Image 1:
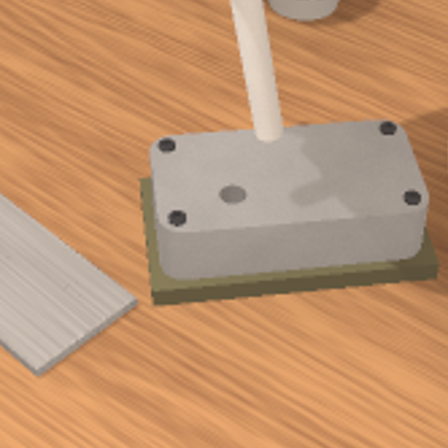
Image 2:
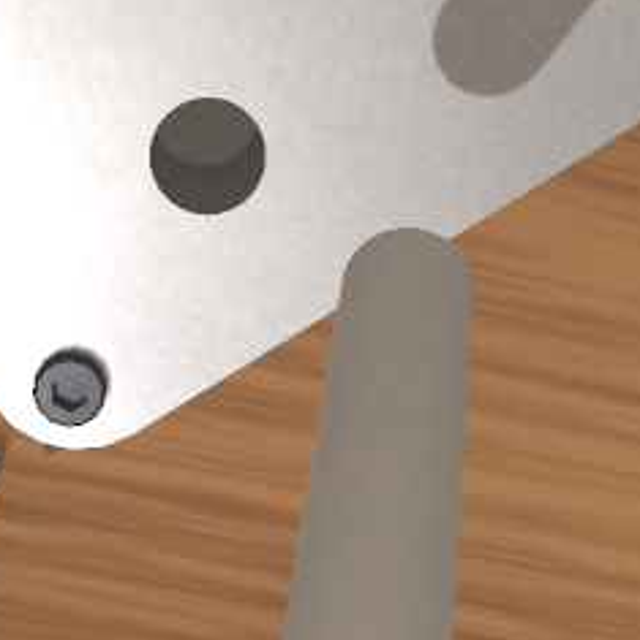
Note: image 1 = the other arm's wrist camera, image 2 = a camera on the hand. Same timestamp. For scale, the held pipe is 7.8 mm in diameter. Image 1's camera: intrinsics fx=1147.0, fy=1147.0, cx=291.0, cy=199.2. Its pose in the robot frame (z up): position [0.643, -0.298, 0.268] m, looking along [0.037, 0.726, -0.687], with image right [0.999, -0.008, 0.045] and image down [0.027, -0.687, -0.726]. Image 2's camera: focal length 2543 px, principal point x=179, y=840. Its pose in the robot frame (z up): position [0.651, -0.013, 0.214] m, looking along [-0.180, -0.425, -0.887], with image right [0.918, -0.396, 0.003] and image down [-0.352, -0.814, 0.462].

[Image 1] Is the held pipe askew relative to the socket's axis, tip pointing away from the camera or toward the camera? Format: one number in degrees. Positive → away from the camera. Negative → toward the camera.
+4

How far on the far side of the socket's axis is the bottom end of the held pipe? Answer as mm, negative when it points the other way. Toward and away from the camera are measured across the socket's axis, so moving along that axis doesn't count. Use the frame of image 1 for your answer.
-5.9

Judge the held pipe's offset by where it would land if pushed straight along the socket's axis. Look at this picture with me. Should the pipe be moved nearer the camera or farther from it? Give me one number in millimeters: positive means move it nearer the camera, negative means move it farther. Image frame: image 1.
-5.9 mm

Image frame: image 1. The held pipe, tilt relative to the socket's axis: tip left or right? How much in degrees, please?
9° right

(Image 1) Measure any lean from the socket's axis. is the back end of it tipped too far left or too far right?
left

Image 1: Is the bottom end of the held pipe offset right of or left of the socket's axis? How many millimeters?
10.0 mm right
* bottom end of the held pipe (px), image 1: x=269, y=131
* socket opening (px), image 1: x=232, y=194
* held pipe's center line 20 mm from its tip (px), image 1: x=259, y=76
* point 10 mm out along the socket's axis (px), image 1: x=233, y=169
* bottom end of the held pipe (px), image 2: x=406, y=290
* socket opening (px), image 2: x=207, y=156
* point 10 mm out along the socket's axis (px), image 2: x=209, y=190
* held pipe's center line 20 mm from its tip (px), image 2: x=390, y=434
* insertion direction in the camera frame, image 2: [0.00, -0.46, 0.89]
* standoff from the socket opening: 29.6 mm
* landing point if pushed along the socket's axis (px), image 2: x=372, y=177
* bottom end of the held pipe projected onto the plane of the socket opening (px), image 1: x=266, y=209

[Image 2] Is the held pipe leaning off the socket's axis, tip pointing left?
no

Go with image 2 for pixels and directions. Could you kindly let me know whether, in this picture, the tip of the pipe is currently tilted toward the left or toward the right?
The tip is tilted toward the right.
